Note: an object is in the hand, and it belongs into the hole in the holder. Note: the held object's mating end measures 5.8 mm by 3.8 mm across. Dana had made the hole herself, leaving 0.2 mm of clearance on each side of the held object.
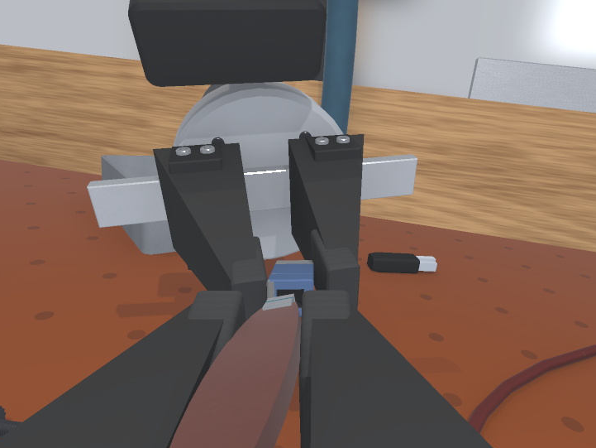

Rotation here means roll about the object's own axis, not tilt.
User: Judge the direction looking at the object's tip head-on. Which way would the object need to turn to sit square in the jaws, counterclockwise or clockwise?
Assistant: Counterclockwise
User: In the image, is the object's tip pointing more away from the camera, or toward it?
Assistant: Away
